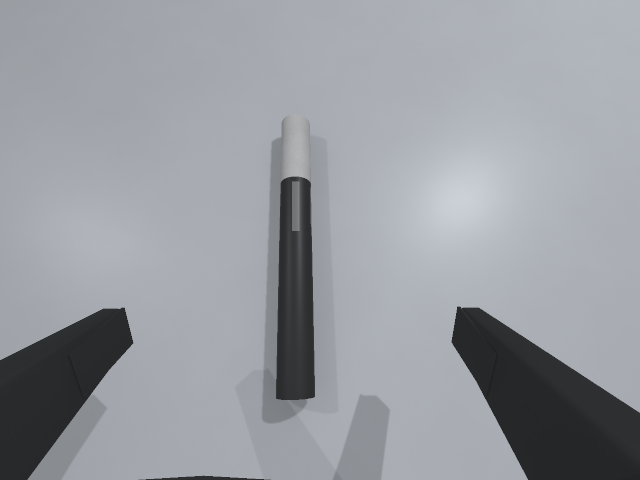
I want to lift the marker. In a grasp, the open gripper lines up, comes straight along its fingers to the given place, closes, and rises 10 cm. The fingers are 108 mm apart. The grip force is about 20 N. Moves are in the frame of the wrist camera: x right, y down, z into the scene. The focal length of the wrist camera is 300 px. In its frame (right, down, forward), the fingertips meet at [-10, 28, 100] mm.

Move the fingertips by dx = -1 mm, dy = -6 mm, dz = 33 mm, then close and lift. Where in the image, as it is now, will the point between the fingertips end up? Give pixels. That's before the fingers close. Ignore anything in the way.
[295, 290]

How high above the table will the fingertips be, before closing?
14 mm

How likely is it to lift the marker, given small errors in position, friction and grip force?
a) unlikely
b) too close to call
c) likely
b

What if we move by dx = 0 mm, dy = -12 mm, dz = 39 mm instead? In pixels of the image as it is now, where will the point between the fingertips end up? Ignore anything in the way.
[299, 274]

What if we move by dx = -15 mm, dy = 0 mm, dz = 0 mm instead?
[245, 324]

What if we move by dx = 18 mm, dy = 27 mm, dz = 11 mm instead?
[342, 389]

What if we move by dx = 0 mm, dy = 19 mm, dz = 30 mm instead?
[297, 349]

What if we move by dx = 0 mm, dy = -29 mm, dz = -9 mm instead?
[288, 236]

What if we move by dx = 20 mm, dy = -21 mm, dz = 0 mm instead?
[350, 263]
